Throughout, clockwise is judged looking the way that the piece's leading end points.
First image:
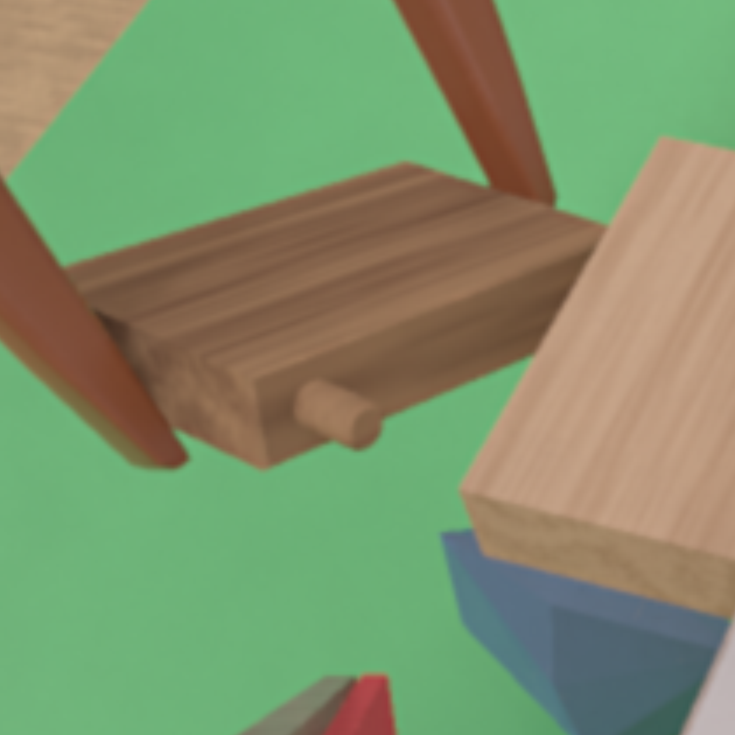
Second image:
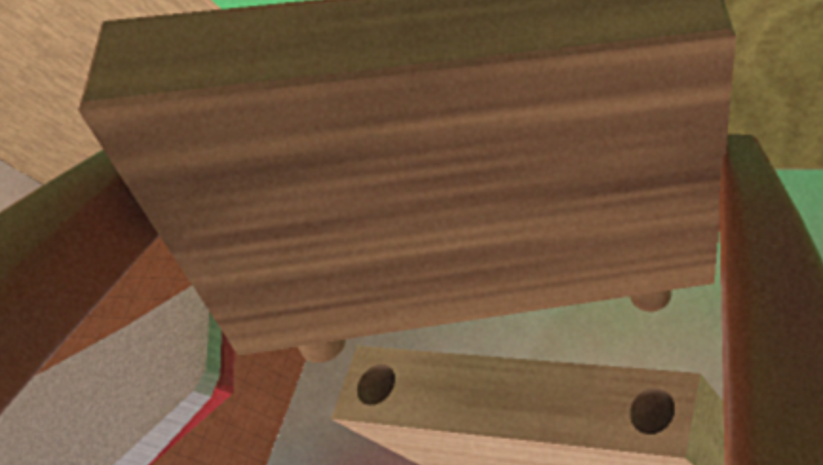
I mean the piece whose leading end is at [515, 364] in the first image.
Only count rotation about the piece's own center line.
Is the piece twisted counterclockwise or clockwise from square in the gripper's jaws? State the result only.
counterclockwise
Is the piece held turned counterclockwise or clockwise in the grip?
counterclockwise
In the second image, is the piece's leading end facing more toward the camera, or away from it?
away
